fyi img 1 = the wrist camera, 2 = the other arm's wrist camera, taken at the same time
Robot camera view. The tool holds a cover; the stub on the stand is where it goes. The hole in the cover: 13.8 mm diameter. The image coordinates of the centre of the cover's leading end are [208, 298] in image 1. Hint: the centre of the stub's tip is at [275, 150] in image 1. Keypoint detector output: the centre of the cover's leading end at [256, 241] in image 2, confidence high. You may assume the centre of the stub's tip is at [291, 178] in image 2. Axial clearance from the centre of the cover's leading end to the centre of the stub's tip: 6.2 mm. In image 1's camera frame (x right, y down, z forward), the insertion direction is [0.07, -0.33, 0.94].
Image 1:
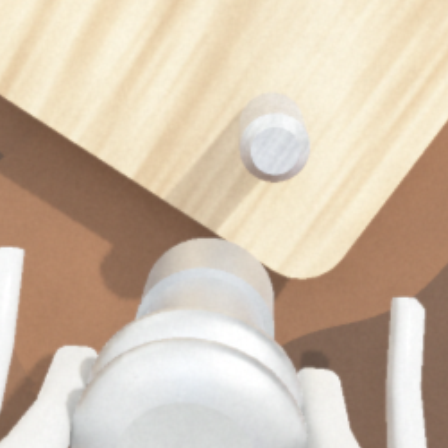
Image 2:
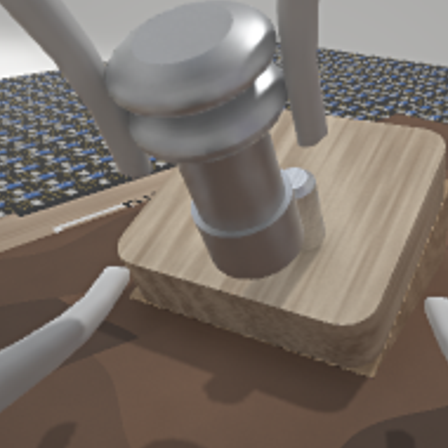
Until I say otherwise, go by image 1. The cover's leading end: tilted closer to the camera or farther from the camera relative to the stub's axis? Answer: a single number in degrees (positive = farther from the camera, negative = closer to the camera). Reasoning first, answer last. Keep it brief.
If it were straight, the cover would be seen about 21° from end-on
It's seen about 22° from end-on
Its back end leans 22 - 21 = 1° farther from the camera, so its leading end points closer to the camera
Final answer: -1

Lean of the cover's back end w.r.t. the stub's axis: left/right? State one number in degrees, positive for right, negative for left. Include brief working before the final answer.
Leading end at [208, 298]
50 mm back along its center line: [189, 436]
If it were straight, that would be at [198, 431]
The difference has a component of 9.2 px left
At about 7.33 px/mm, that's 9.2 / 7.33 = 1.3 mm
Its back end leans asin(1.3 / 50) = 1° that way, so its leading end points right
Final answer: -1

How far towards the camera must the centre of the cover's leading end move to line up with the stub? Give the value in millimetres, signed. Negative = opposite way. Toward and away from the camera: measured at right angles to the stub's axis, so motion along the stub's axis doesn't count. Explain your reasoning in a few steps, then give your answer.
Image 1: leading end at [208, 298], stub at [275, 150]
Image 2: leading end at [256, 241], stub at [291, 178]
Let g be the gap along the axis, d the offset away from image 1's camera, and s the offset to the right in image 1
s ≈ -12.2 mm
In image 1 it looks 24.5 mm out along the axis: 0.23 g + 0.96 d + 0.14 s = 24.5
In image 2 it looks -12.9 mm out along the axis: 0.74 g - 0.67 d + 0.01 s = -12.9
Solving: g = 6.1 mm, d = 25.8 mm
Final answer: 25.8

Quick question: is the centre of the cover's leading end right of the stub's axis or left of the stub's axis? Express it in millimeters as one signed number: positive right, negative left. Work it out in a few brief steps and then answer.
Leading end at [208, 298], stub at [275, 150]
Gap along the axis ≈ 6.2 mm
Pushed straight on, it lands at [209, 286]
Its miss has a component of 66.8 px left
Scale that way ≈ 5.47 px/mm
Offset = 66.8 / 5.47 = 12.2 mm
Final answer: -12.2
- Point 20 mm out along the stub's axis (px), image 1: [279, 179]
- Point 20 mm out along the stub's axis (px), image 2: [278, 121]
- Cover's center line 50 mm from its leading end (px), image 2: [194, 68]
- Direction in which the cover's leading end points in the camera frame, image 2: [0.23, 0.65, 0.72]
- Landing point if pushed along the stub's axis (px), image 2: [261, 257]
